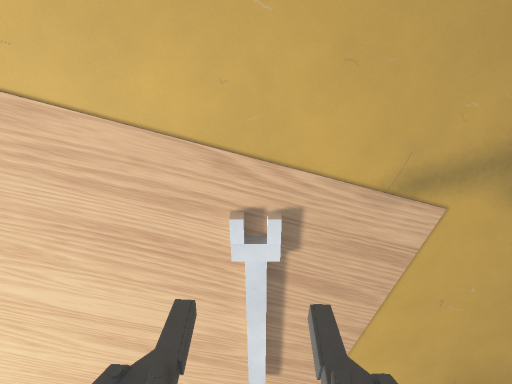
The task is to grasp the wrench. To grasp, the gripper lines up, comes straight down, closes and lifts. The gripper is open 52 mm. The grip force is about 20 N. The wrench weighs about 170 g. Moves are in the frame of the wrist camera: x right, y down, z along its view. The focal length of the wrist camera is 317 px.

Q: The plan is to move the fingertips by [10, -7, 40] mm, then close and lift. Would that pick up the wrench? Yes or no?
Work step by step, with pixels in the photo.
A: Open fingertips: [226, 270] and [314, 273]
Their height above the table: 23 mm
Way in: clear.
Between the pads: nothing. They close 15 mm short of it.
Answer: No
